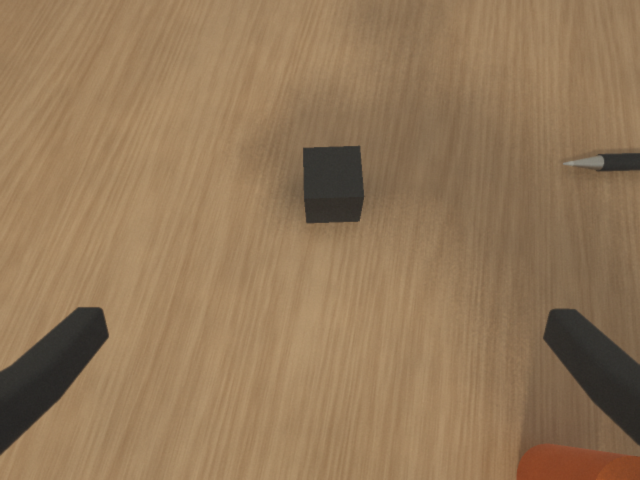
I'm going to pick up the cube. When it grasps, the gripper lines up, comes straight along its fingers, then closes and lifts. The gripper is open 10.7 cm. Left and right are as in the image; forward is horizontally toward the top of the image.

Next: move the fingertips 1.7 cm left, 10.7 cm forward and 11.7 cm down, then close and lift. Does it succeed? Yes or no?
Yes

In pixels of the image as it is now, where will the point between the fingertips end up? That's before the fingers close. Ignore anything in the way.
[294, 181]

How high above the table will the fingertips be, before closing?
1.1 cm

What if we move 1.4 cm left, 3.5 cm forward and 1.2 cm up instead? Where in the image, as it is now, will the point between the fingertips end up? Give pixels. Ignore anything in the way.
[267, 173]

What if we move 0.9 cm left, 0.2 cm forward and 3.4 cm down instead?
[295, 338]

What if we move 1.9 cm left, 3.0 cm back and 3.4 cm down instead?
[261, 448]

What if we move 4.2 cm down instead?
[324, 347]

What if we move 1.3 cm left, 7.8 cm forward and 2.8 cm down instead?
[289, 127]

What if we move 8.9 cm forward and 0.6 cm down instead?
[323, 63]
